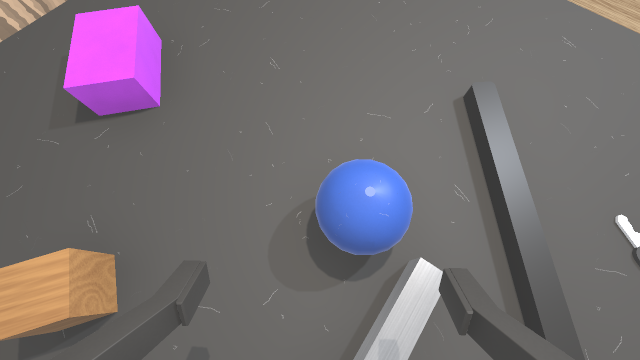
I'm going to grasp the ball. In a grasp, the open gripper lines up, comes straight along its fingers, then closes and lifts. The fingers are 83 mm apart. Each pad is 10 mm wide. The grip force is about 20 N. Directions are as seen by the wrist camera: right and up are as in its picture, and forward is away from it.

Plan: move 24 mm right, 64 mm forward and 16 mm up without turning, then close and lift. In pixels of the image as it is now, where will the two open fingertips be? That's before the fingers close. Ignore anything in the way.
(292, 209) and (434, 213)

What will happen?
It's held firmly, and lifts cleanly.
